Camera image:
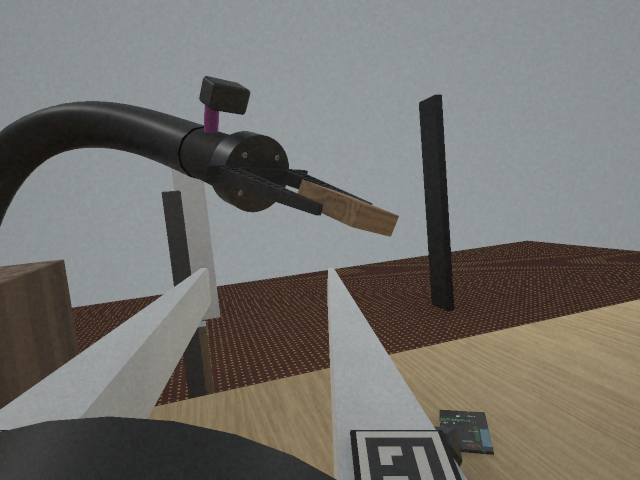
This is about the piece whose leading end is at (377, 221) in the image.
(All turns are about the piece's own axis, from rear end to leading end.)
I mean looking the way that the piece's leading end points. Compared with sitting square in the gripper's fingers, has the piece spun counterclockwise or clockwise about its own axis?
counterclockwise

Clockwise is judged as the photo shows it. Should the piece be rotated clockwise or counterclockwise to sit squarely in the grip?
counterclockwise
